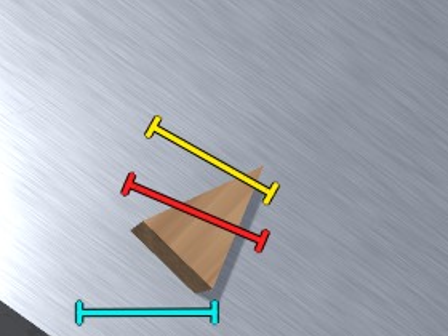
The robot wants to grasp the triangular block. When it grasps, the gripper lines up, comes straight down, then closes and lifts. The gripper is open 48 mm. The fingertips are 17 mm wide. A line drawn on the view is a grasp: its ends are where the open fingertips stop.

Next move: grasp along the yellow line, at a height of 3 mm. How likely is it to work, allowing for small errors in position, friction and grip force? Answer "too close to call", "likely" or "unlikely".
likely
